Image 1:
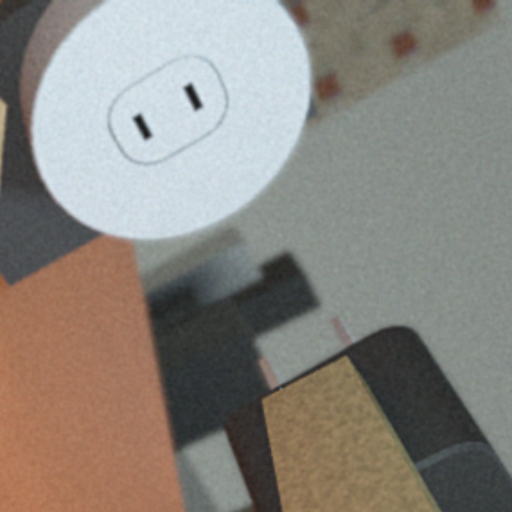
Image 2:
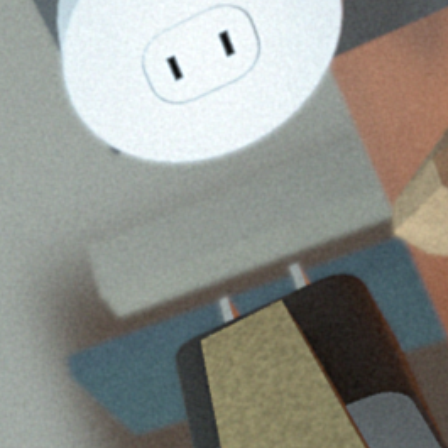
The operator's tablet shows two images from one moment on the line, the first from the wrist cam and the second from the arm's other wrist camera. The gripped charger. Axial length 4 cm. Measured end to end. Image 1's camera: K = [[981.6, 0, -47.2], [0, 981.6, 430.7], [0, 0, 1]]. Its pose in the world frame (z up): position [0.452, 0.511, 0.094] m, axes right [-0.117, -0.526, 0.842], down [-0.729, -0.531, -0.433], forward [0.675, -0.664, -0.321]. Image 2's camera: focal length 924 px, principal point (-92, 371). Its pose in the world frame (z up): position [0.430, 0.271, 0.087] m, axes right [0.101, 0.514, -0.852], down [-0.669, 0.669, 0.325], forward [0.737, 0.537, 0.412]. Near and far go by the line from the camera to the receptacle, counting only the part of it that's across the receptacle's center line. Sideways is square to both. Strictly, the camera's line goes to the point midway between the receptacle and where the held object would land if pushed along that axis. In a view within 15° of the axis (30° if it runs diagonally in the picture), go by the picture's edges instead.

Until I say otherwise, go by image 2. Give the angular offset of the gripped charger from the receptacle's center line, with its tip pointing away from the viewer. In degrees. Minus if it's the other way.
2

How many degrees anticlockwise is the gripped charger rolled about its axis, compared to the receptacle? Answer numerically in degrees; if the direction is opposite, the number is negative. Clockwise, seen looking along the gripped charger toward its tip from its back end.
7

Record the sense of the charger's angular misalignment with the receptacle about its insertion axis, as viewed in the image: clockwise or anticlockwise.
anticlockwise

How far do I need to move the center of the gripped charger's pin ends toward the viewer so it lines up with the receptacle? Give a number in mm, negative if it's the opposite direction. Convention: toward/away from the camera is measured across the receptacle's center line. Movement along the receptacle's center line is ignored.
-3.1

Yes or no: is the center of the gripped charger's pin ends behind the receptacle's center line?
no

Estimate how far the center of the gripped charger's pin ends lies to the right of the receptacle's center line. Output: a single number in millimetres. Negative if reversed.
-2.2

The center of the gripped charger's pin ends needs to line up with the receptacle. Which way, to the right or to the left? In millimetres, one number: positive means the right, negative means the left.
2.2
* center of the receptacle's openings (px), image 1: (167, 112)
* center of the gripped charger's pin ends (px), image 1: (304, 347)
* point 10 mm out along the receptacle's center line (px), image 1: (178, 131)
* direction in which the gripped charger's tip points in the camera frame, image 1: [-0.07, -0.70, 0.71]
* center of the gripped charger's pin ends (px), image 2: (264, 291)
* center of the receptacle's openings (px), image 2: (200, 56)
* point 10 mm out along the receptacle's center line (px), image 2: (207, 77)
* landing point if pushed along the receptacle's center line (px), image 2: (188, 49)
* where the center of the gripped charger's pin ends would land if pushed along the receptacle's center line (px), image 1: (181, 118)
